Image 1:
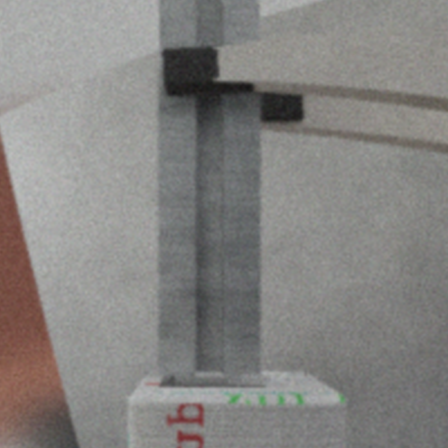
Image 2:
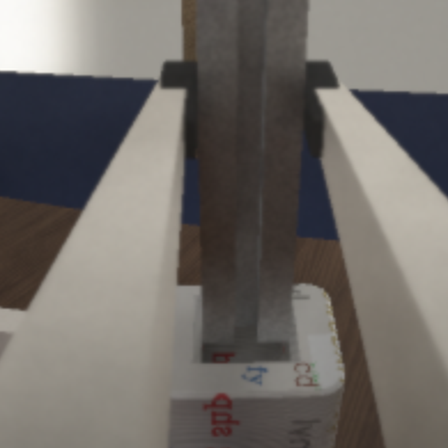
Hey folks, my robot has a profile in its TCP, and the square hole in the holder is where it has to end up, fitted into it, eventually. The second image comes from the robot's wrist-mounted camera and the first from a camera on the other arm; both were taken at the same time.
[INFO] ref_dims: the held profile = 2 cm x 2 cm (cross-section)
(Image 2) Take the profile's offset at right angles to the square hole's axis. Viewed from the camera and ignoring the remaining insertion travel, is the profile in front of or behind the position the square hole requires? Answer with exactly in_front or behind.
behind
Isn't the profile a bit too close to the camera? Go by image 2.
No
